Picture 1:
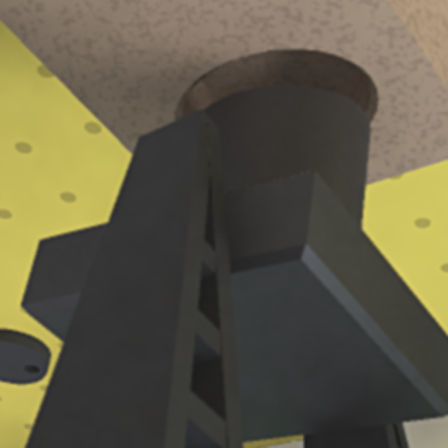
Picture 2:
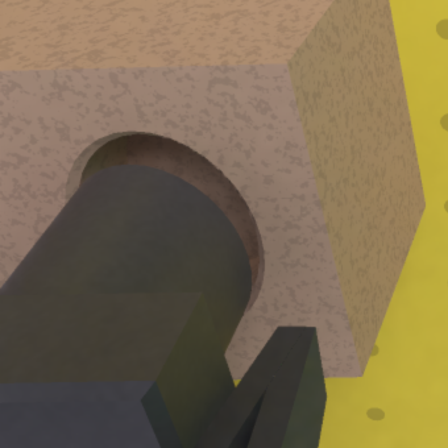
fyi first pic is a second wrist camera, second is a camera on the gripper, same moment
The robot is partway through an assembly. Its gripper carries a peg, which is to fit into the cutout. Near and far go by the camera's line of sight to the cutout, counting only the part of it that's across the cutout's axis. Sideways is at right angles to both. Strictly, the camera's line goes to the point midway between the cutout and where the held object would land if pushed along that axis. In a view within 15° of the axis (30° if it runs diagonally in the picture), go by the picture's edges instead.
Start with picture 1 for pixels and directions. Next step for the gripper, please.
Tilt the peg's back end 3 degrees right and 3 degrees to the near side, pivoting on its leading end. Move the peg 0.5 mm left and 0.9 mm to the near side. Then guide it straight in.
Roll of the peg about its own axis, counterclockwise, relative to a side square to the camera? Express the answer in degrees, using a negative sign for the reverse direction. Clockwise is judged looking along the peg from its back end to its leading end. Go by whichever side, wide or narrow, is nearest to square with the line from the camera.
35
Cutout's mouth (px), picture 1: [274, 112]
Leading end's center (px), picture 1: [276, 136]
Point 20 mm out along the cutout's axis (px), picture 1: [263, 227]
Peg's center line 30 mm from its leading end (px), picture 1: [246, 327]
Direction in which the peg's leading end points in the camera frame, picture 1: [0.14, -0.79, 0.60]
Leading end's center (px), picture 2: [162, 257]
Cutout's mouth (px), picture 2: [166, 237]
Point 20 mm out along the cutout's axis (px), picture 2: [76, 361]
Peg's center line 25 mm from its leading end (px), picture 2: [51, 440]
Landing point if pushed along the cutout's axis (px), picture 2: [176, 238]
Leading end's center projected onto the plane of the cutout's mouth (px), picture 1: [277, 117]
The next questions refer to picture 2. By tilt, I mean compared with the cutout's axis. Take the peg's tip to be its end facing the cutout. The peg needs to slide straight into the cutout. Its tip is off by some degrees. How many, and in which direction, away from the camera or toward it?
2 degrees, toward the camera.
